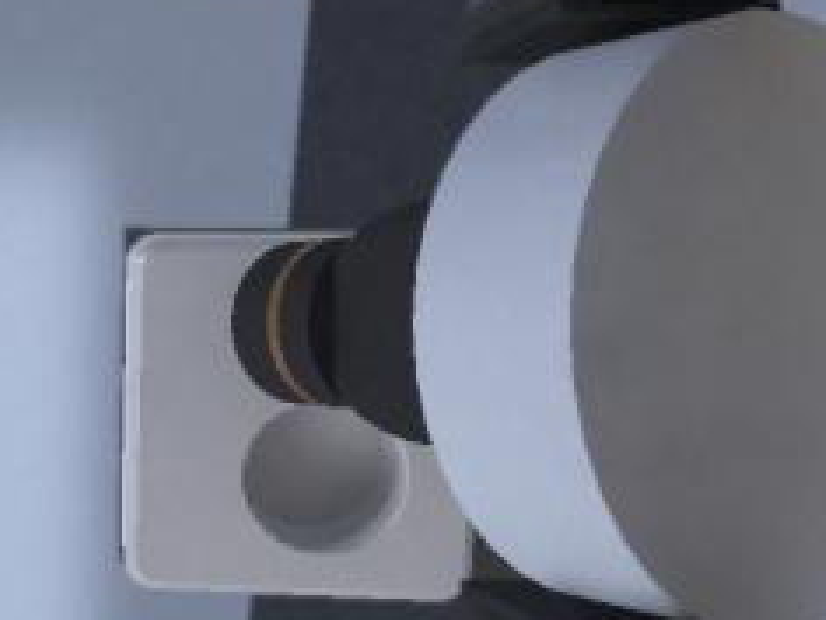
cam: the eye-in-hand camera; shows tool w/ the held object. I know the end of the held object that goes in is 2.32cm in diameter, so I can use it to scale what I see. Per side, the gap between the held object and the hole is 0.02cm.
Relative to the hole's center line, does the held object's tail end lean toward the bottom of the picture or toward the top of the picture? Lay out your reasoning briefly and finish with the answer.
Tip at (292, 322)
50 mm back along its center line: (627, 322)
If it were straight, that would be at (383, 393)
The difference has a component of 63.2 px toward the top of the picture
At about 9.57 px/mm, that's 63.2 / 9.57 = 6.6 mm
Its tail end leans asin(6.6 / 50) = 8° that way, so its tip points toward the bottom of the picture
=> Up

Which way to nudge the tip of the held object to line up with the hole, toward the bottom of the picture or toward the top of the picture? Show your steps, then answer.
Tip at (292, 322), hole at (325, 477)
Gap along the axis ≈ 6.1 mm
Pushed straight in, it lands at (285, 316)
Its miss has a component of 159.3 px toward the top of the picture
Scale that way ≈ 6.53 px/mm
Offset = 159.3 / 6.53 = 24.4 mm
=> Down

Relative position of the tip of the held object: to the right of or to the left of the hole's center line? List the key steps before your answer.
Tip at (292, 322), hole at (325, 477)
Gap along the axis ≈ 6.1 mm
Pushed straight in, it lands at (285, 316)
Its miss has a component of 47.8 px to the left
Scale that way ≈ 6.88 px/mm
Offset = 47.8 / 6.88 = 6.9 mm
=> Left

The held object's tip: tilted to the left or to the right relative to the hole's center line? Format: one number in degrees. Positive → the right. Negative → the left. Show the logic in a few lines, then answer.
Tip at (292, 322)
50 mm back along its center line: (627, 322)
If it were straight, that would be at (383, 393)
The difference has a component of 267.4 px to the right
At about 10.25 px/mm, that's 267.4 / 10.25 = 26.1 mm
Its tail end leans asin(26.1 / 50) = 31° that way, so its tip points to the left
=> -31
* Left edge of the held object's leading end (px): (231, 320)
